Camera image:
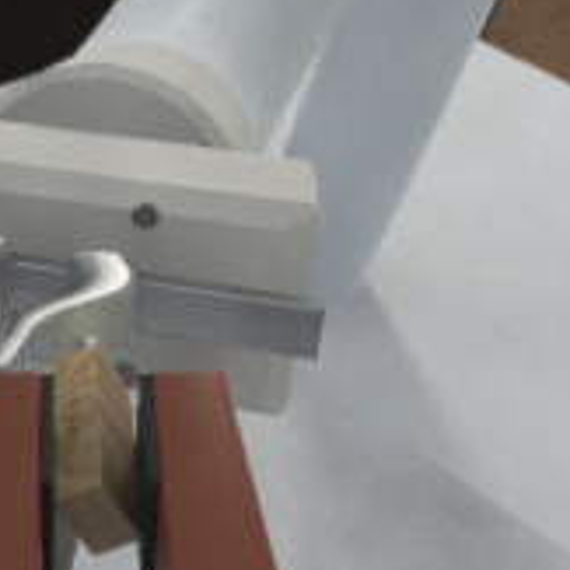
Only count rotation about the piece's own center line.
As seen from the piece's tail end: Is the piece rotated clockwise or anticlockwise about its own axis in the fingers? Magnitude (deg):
28° anticlockwise

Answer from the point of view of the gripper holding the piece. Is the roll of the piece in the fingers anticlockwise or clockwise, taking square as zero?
anticlockwise

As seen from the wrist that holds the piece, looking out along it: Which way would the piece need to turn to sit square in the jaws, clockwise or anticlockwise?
clockwise
